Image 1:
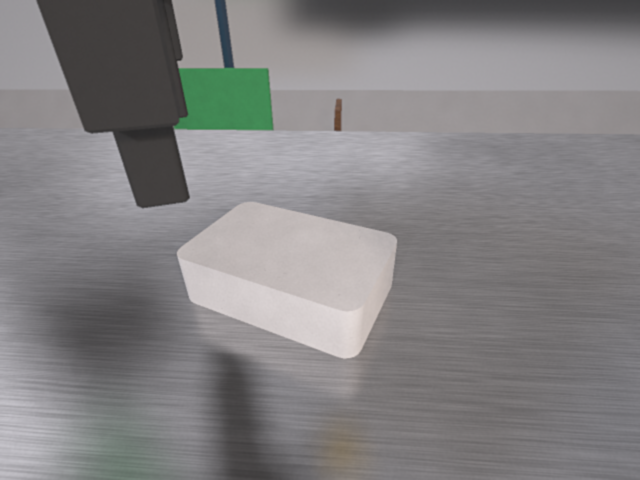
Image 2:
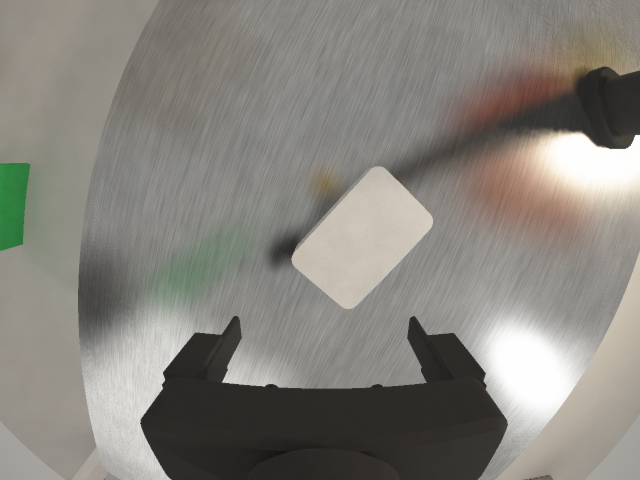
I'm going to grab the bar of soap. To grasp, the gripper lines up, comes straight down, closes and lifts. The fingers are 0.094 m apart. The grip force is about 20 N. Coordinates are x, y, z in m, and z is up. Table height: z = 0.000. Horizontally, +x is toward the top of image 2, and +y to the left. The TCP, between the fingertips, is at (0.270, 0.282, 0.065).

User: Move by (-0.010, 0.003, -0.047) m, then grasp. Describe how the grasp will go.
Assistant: A finger catches its edge, and pushes it aside.
